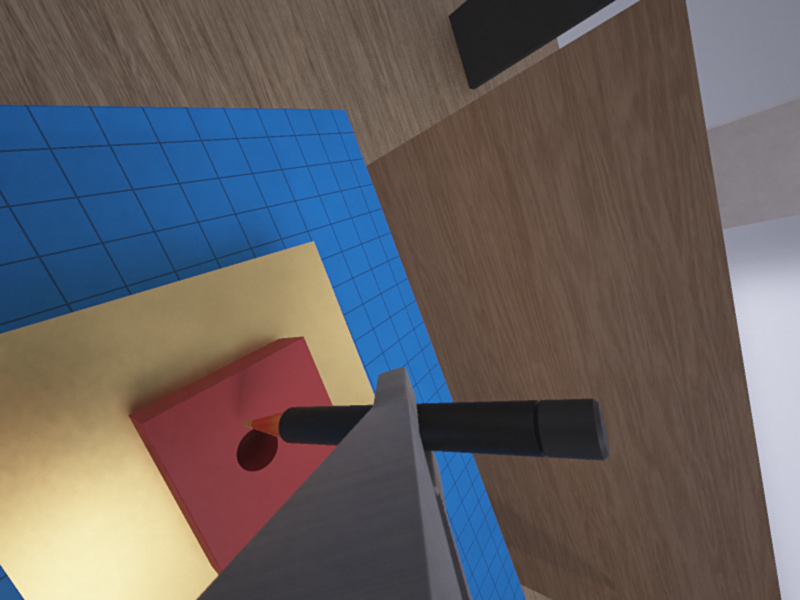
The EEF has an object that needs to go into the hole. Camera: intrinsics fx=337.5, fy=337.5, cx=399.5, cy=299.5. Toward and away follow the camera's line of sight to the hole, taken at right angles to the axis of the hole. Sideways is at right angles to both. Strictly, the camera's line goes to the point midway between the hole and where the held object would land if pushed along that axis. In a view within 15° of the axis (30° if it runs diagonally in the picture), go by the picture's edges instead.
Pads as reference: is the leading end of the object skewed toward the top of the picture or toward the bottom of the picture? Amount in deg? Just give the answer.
0°
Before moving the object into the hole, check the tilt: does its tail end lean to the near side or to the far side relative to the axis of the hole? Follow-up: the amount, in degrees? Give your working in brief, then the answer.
Leading end at [244, 424]
50 mm back along its center line: [329, 425]
If it were straight, that would be at [306, 444]
The difference has a component of 16.0 px to the far side
At about 2.46 px/mm, that's 16.0 / 2.46 = 6.5 mm
Its tail end leans asin(6.5 / 50) = 7° that way, so its leading end points to the near side
So: Far side, 7°
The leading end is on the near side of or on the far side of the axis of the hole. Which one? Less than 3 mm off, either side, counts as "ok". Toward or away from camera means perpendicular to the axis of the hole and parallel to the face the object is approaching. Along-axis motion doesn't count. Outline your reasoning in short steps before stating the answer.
Leading end at [244, 424], hole at [258, 448]
Gap along the axis ≈ 5.6 mm
Pushed straight in, it lands at [239, 422]
Its miss has a component of 29.4 px to the near side
Scale that way ≈ 2.1 px/mm
Offset = 29.4 / 2.1 = 14.0 mm
So: Near side
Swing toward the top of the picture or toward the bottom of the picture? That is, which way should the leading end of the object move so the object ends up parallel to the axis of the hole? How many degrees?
Up, 10°
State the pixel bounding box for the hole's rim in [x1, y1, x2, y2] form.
[236, 426, 278, 471]
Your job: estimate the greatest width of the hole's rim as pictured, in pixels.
48 px
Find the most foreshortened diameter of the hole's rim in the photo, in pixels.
37 px
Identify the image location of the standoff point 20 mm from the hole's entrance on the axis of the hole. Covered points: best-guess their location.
[279, 457]
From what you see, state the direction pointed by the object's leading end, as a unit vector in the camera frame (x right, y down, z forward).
[-0.83, 0.18, 0.52]
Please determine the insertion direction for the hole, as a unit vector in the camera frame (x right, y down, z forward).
[-0.72, 0.12, 0.69]
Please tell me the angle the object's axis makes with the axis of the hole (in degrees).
12°
